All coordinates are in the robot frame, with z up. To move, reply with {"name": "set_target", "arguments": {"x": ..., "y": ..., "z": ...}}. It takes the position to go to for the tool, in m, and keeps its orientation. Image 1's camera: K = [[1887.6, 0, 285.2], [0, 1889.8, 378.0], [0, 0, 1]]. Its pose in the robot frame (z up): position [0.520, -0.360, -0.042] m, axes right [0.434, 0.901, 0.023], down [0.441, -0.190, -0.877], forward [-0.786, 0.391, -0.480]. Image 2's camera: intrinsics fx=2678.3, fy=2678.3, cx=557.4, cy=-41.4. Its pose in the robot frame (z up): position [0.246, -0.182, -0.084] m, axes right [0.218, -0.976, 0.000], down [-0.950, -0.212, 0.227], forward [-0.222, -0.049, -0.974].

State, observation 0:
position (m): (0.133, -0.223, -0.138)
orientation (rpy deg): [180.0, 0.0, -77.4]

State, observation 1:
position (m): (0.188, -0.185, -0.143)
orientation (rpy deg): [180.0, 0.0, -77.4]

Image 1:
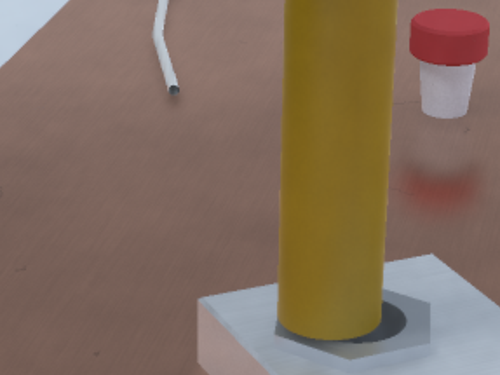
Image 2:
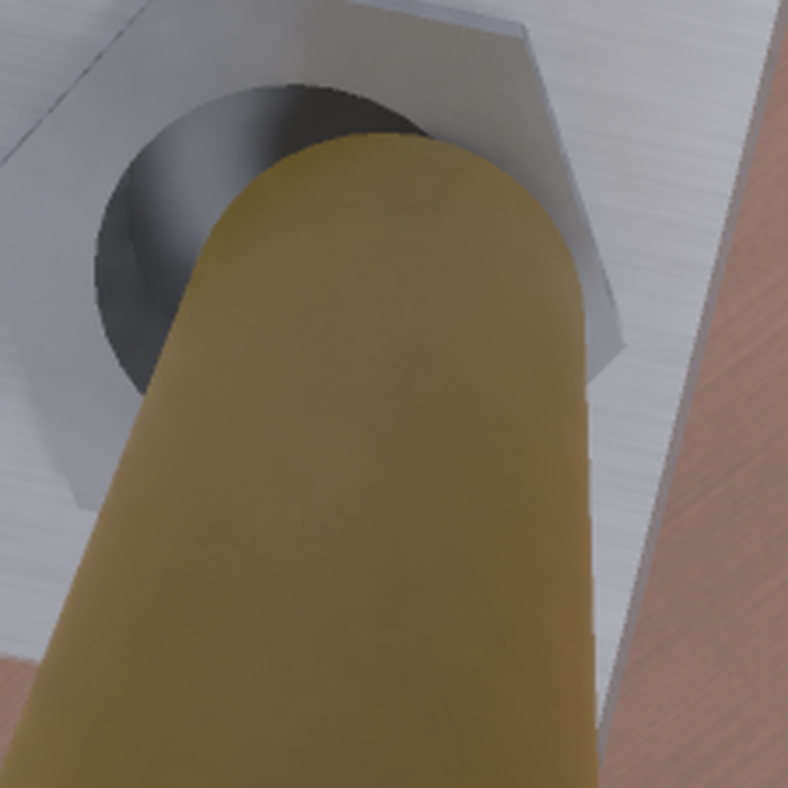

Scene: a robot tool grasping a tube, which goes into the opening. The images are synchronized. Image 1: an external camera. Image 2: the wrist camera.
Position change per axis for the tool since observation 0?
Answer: (0.055, 0.038, -0.005)

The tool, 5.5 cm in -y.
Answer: {"name": "set_target", "arguments": {"x": 0.188, "y": -0.240, "z": -0.143}}
